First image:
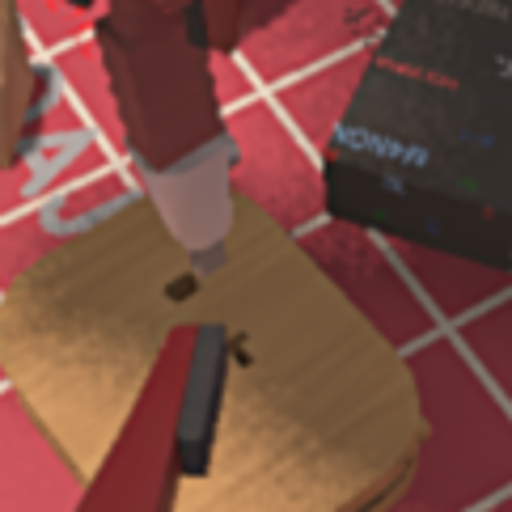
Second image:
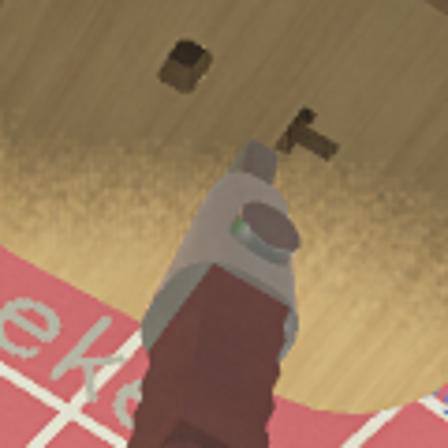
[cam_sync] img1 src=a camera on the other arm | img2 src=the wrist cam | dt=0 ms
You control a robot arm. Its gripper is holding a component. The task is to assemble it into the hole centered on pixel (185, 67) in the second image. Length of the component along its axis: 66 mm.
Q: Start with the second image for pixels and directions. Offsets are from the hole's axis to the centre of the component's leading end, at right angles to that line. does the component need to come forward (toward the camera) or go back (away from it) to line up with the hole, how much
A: forward, 1.3 mm
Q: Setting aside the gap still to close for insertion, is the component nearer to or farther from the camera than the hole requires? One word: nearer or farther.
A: farther
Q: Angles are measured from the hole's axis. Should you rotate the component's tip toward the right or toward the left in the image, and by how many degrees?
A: Toward the left, 3°
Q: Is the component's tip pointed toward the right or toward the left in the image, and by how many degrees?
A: Toward the right, 3°
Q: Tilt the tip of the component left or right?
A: Left
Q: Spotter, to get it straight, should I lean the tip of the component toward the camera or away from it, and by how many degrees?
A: Toward the camera, 2°
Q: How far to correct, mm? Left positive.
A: 6.7 mm
